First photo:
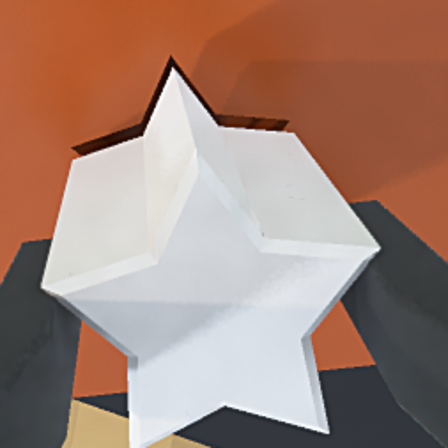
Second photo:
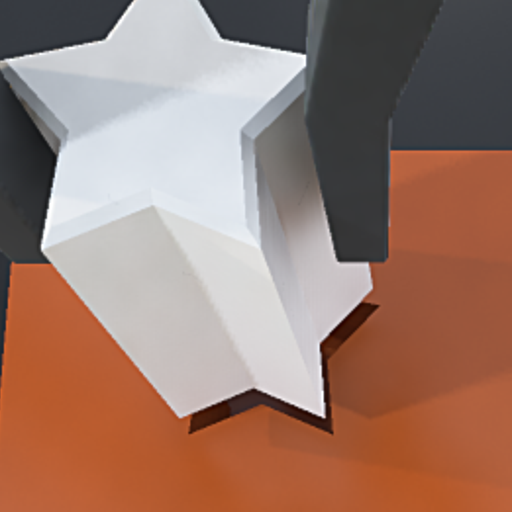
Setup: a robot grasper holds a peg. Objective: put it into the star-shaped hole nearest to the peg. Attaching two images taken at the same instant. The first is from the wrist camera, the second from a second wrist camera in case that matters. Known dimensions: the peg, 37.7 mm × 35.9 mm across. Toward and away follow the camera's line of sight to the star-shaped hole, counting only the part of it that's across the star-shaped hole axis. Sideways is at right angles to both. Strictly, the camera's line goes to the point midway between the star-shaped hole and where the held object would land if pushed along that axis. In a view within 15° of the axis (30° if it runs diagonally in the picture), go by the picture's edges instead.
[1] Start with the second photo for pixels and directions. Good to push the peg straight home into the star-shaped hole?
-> Yes. It's lined up and straight, so slide it straight in.
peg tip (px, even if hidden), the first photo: [186, 179]
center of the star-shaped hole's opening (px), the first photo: [183, 168]
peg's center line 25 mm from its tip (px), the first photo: [196, 227]
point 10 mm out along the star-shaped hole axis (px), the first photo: [187, 184]
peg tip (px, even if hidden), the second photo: [257, 327]
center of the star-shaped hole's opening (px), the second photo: [264, 340]
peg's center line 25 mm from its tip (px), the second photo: [223, 252]
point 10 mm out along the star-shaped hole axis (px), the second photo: [252, 315]
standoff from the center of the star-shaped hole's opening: 0.61 cm
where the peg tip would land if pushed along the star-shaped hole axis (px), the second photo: [264, 342]
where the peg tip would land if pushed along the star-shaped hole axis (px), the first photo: [184, 169]
